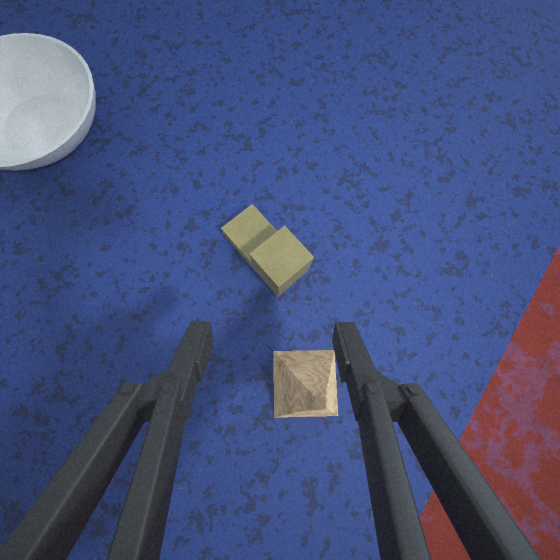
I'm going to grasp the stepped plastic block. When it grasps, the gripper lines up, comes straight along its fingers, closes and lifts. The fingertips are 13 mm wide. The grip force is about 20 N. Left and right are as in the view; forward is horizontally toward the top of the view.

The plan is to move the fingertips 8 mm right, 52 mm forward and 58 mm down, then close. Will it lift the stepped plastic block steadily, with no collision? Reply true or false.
true

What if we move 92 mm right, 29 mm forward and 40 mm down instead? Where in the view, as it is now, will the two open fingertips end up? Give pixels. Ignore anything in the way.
(365, 289) and (454, 290)

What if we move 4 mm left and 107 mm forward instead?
(214, 144) and (318, 146)

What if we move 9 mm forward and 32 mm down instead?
(224, 318) and (321, 319)

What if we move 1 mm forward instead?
(212, 328) and (333, 329)

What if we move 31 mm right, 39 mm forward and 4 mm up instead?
(274, 253) and (390, 255)

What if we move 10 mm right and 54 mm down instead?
(244, 333) and (331, 334)

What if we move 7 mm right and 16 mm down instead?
(231, 331) and (340, 332)
